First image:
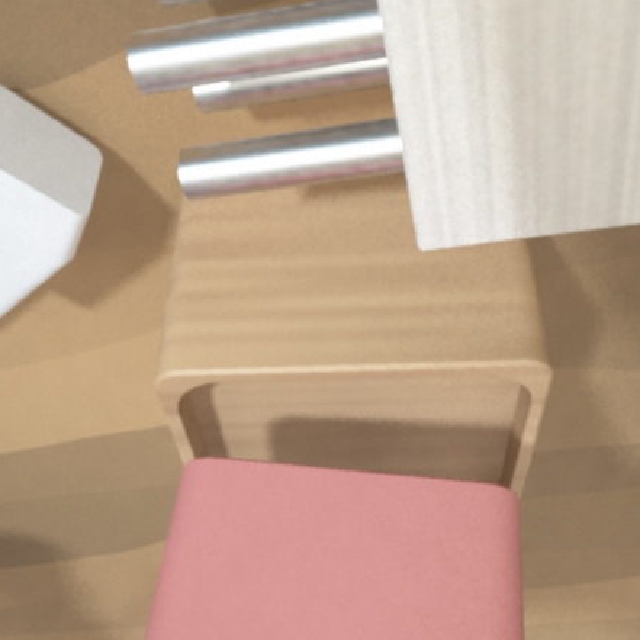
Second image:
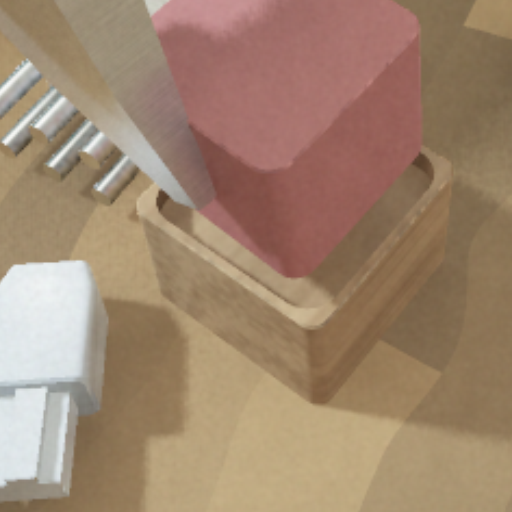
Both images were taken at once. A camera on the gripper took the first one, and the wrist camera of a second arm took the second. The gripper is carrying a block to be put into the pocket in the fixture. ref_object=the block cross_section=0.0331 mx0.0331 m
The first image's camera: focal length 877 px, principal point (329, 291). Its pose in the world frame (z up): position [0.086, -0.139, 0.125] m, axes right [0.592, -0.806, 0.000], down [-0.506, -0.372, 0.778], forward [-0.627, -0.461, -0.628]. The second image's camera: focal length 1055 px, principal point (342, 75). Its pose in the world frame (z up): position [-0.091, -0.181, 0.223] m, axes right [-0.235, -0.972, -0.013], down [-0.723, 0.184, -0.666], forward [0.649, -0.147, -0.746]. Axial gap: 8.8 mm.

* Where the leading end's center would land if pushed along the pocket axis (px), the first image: (346, 465)

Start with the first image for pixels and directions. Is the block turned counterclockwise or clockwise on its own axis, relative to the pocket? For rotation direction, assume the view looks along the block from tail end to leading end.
Clockwise

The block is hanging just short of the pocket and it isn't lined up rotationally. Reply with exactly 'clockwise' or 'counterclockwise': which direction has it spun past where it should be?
clockwise
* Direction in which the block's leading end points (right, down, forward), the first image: [0.10, -0.78, 0.62]
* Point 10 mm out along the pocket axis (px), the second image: (293, 149)
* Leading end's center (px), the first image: (347, 537)
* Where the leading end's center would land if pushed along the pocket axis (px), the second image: (291, 189)
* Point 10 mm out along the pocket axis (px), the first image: (358, 548)
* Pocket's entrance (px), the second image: (296, 185)
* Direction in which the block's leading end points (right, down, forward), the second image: [0.07, 0.60, 0.80]
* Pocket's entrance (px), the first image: (356, 465)

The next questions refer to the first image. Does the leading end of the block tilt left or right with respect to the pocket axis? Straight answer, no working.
Right

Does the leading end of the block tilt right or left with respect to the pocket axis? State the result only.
Right
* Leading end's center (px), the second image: (289, 158)

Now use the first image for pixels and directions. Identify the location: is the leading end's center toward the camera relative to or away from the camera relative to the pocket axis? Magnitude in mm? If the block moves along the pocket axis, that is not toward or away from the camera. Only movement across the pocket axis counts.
Toward, 0.1 mm

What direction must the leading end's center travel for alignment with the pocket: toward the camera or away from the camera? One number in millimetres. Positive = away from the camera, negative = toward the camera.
0.1
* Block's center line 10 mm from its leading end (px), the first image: (338, 630)

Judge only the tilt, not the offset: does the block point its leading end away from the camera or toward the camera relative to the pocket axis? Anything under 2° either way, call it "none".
none
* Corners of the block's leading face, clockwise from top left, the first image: (178, 451), (526, 484), (479, 604), (214, 577)
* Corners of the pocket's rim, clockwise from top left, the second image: (142, 203), (281, 72), (447, 167), (314, 321)
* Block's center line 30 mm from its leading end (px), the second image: (265, 44)
